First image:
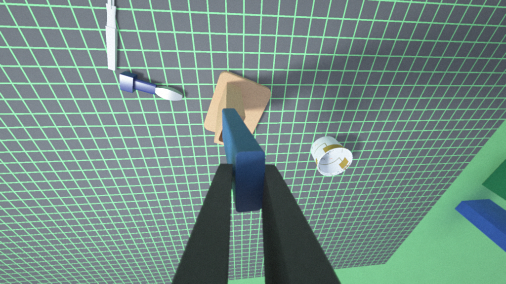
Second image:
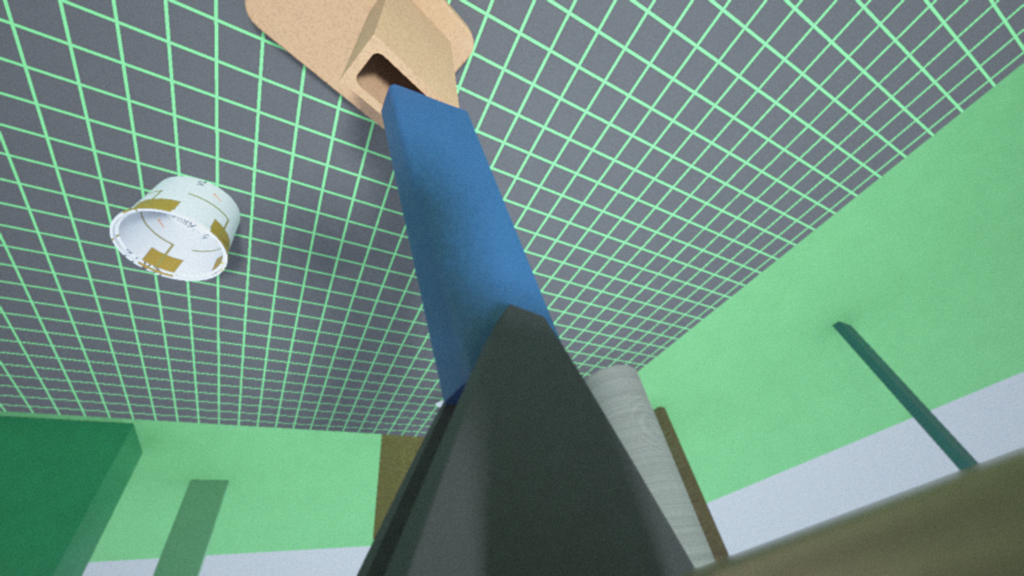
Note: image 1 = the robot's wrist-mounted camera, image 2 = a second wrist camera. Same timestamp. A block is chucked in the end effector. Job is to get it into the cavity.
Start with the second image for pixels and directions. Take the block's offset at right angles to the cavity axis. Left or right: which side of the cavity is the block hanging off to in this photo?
right

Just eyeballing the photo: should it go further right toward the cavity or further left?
It should go further left.

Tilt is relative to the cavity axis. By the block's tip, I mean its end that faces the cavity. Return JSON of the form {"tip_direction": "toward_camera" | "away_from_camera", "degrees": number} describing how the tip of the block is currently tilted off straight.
{"tip_direction": "toward_camera", "degrees": 8}

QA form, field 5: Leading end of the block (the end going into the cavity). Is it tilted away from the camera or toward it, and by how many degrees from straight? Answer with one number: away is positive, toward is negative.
-8°

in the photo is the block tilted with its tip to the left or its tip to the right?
left

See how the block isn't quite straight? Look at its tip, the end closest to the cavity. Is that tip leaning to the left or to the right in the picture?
Left

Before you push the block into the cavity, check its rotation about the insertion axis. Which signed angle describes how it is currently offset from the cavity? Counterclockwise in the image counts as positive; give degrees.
+19°

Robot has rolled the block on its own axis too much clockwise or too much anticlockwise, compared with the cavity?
anticlockwise

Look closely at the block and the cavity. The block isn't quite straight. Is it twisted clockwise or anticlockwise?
anticlockwise

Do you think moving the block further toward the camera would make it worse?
No

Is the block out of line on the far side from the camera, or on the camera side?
On the far side from the camera, 2 mm.

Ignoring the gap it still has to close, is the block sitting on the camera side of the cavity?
No
